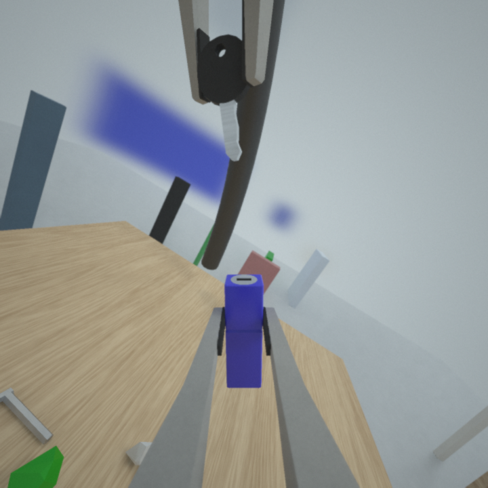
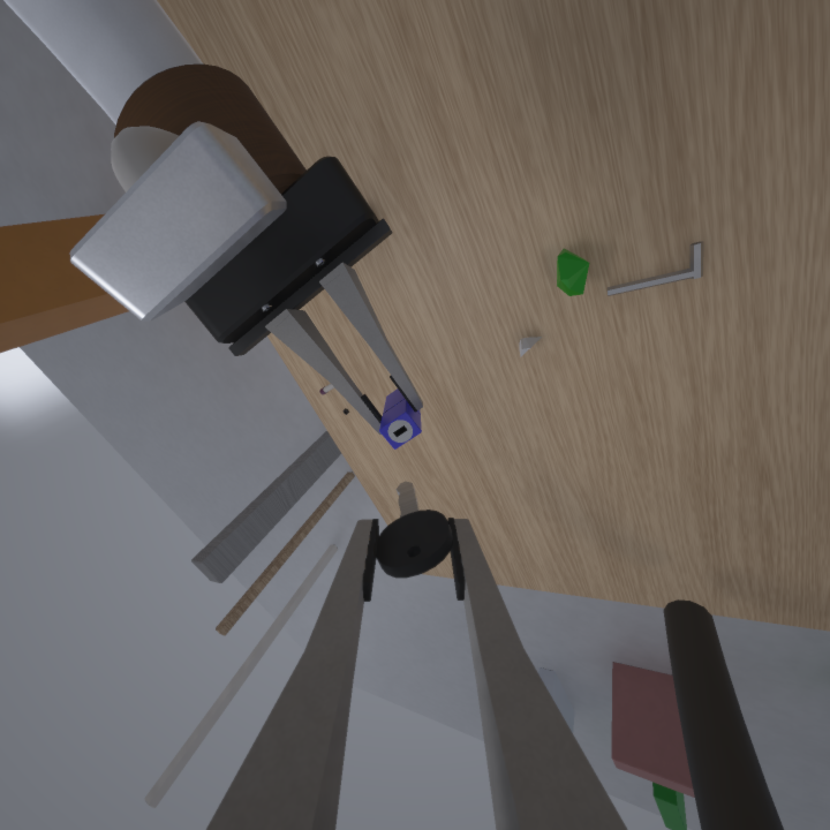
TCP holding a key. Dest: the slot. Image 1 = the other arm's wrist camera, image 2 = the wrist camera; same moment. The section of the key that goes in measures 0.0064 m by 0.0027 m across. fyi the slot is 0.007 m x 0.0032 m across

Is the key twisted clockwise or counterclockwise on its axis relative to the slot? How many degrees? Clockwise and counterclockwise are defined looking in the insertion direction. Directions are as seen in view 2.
clockwise, 16°

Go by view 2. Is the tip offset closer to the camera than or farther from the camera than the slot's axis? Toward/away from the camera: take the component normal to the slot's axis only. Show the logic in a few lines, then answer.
View 2: tip at (404, 485), slot at (400, 431)
View 1: tip at (235, 160), slot at (243, 279)
Let g be the gap along the axis, d the offset away from view 2's camera, and s the offset to the right in view 2
s ≈ 2.9 mm
In view 2 it looks 19.2 mm out along the axis: 0.4 g + 0.92 d - 0.02 s = 19.2
In view 1 it looks 48.8 mm out along the axis: 0.92 g + 0.3 d + 0.24 s = 48.8
Solving: g = 53.0 mm, d = -2.1 mm
Answer: closer

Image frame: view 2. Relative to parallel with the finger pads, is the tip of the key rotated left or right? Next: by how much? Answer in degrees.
left, 6°

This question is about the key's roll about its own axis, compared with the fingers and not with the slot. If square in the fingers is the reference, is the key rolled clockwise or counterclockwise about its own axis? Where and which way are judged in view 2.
counterclockwise

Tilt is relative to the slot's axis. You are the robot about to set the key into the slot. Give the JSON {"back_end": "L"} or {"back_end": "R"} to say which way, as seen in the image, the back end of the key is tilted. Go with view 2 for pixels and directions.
{"back_end": "R"}

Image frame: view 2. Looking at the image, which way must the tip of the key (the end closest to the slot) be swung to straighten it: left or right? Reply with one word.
right

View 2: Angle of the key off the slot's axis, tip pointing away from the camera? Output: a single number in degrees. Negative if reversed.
+4

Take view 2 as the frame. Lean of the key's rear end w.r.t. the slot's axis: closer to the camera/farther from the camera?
closer
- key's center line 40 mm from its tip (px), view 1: (221, 47)
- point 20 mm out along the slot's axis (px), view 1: (243, 237)
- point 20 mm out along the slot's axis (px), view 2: (399, 449)
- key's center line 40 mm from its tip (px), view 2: (417, 561)
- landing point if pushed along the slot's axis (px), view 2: (406, 427)
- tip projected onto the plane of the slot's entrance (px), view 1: (236, 279)

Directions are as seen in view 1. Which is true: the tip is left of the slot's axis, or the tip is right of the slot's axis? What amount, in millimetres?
left, 3.6 mm

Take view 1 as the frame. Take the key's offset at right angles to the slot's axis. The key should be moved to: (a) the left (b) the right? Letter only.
b

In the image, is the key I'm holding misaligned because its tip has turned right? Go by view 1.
Yes

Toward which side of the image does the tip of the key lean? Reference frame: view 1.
Right
